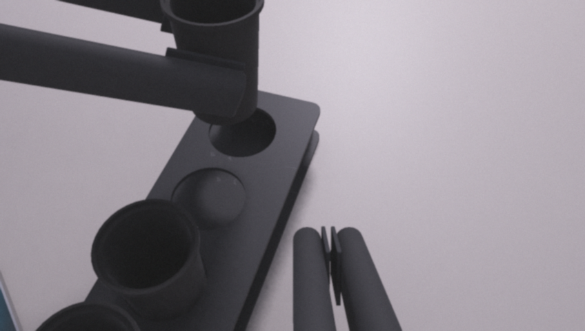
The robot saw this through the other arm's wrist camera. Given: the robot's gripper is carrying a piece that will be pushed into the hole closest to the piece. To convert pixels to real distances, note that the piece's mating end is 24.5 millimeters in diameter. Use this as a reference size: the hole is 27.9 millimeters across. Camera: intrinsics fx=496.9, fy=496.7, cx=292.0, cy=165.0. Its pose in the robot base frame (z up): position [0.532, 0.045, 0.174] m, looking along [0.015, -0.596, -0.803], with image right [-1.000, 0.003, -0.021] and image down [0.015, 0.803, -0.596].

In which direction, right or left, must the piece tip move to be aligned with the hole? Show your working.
Tip at (224, 101), hole at (242, 130)
Gap along the axis ≈ 22.9 mm
Pushed straight in, it lands at (231, 141)
Its miss has a component of 12.3 px left
Scale that way ≈ 2.47 px/mm
Offset = 12.3 / 2.47 = 5.0 mm
Answer: Right
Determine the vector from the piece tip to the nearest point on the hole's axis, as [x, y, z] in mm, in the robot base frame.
[-4.0, -5.7, 0.0]
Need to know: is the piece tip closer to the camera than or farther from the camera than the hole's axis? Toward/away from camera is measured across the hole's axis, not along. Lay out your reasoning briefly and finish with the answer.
Tip at (224, 101), hole at (242, 130)
Gap along the axis ≈ 22.9 mm
Pushed straight in, it lands at (231, 141)
Its miss has a component of 9.0 px closer to the camera
Scale that way ≈ 1.87 px/mm
Offset = 9.0 / 1.87 = 4.8 mm
Answer: Closer
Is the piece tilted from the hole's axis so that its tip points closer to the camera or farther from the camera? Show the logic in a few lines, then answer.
Tip at (224, 101)
30 mm back along its center line: (216, 32)
If it were straight, that would be at (212, 36)
The difference has a component of 2.7 px farther from the camera
At about 1.99 px/mm, that's 2.7 / 1.99 = 1.4 mm
Its back end leans asin(1.4 / 30) = 3° that way, so its tip points closer to the camera
Answer: Closer
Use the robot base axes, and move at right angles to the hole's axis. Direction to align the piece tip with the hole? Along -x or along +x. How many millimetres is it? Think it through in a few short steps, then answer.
Move right ≈ 5.0 mm, along [-0.98, -0.19, 0.00]
Move farther from the camera ≈ 4.8 mm, along [0.19, -0.98, 0.00]
x: 5.0 × -0.98 + 4.8 × 0.19 = -4.0 mm
Answer: 4.0 mm -x
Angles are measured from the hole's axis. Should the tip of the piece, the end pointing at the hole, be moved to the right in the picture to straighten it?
Yes
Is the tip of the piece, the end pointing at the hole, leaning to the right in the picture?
No
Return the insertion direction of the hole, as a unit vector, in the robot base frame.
[0.00, 0.00, -1.00]
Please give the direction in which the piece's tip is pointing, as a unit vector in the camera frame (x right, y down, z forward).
[-0.02, 0.64, 0.77]
